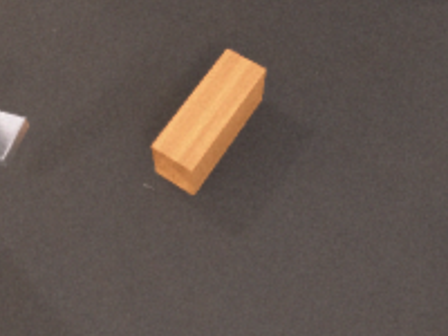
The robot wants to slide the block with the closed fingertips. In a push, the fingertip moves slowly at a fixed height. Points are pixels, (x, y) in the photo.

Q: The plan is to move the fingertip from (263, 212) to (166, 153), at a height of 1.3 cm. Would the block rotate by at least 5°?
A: Yes.
